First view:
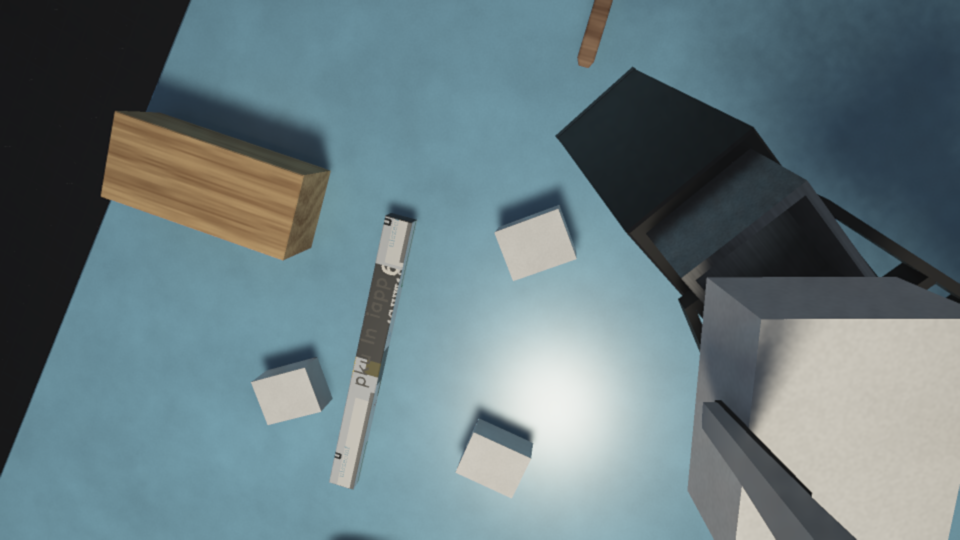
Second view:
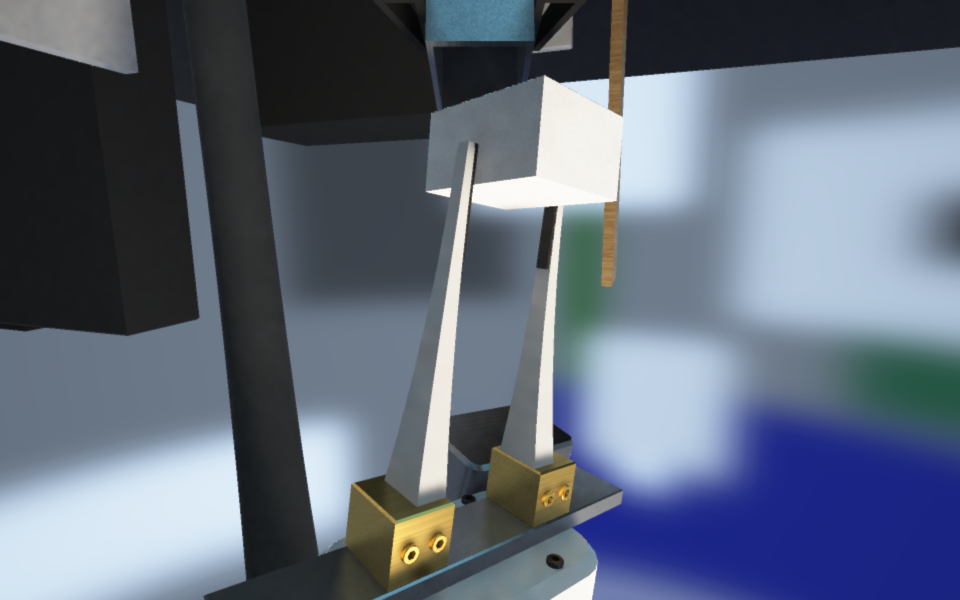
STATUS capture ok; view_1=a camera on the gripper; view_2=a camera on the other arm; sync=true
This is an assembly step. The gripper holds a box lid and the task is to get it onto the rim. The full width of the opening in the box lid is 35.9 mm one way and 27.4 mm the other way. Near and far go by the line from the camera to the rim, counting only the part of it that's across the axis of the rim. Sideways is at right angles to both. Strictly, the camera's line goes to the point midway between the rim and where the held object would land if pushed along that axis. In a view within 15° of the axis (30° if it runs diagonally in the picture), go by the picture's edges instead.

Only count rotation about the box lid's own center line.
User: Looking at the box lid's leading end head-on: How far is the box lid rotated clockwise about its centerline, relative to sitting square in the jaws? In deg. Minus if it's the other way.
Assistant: 0
